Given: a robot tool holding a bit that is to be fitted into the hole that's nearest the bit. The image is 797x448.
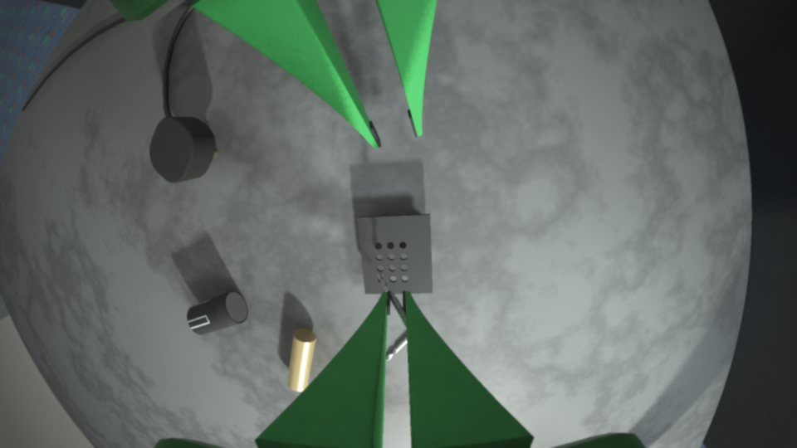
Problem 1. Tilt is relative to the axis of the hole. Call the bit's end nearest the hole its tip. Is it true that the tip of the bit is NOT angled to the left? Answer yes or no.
no
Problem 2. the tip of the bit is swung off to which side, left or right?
left
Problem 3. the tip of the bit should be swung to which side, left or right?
right
